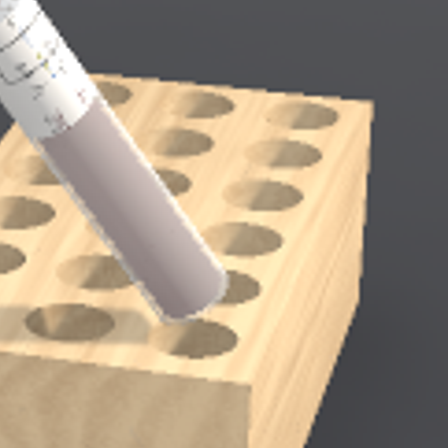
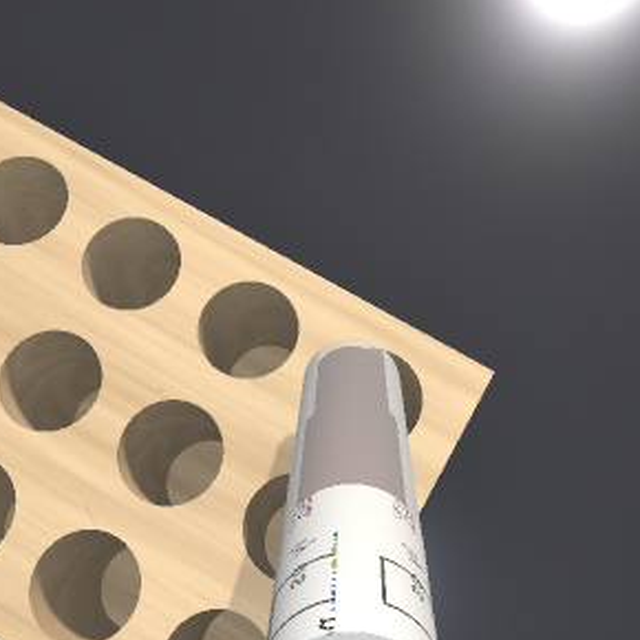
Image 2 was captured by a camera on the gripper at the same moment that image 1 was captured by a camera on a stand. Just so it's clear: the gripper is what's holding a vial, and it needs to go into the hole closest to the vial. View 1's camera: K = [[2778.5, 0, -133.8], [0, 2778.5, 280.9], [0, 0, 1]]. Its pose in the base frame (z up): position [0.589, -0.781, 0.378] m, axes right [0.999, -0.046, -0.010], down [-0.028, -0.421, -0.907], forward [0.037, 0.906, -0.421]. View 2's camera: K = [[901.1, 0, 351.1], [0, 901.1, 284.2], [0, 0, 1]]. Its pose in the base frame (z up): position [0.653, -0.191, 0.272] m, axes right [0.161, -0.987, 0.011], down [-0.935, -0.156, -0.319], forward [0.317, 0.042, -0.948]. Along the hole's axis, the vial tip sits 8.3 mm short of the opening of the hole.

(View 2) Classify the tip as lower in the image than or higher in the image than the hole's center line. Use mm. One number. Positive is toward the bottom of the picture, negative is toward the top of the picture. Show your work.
Tip at (351, 381), hole at (370, 398)
Gap along the axis ≈ 8.3 mm
Pushed straight in, it lands at (351, 390)
Its miss has a component of 7.9 px toward the top of the picture
Scale that way ≈ 4.72 px/mm
Offset = 7.9 / 4.72 = 1.7 mm
Answer: -1.7
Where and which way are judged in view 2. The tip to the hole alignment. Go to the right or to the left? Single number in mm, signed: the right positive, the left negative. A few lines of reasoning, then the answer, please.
Tip at (351, 381), hole at (370, 398)
Gap along the axis ≈ 8.3 mm
Pushed straight in, it lands at (351, 390)
Its miss has a component of 19.7 px to the left
Scale that way ≈ 4.79 px/mm
Offset = 19.7 / 4.79 = 4.1 mm
Answer: 4.1
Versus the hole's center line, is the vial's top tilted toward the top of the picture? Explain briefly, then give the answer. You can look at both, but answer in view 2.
Tip at (351, 381)
50 mm back along its center line: (351, 506)
If it were straight, that would be at (355, 308)
The difference has a component of 187.3 px toward the bottom of the picture
At about 6.72 px/mm, that's 187.3 / 6.72 = 27.9 mm
Its top leans asin(27.9 / 50) = 34° that way, so its tip points toward the top of the picture
Answer: No
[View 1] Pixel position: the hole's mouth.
(192, 338)
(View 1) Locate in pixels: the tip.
(195, 298)
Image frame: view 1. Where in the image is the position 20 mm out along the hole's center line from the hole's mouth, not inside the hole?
(195, 261)
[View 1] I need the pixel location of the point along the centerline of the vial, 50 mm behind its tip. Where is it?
(86, 146)
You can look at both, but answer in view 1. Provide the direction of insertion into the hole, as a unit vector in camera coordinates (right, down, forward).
[0.01, 0.91, 0.42]
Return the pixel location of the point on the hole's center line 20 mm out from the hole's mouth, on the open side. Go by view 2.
(374, 377)
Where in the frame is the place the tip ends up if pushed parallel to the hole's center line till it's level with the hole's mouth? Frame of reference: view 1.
(193, 330)
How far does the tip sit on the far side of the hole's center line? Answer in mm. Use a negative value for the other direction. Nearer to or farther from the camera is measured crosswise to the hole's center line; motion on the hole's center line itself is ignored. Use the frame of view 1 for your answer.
4.4
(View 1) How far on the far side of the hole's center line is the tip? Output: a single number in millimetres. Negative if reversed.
4.4
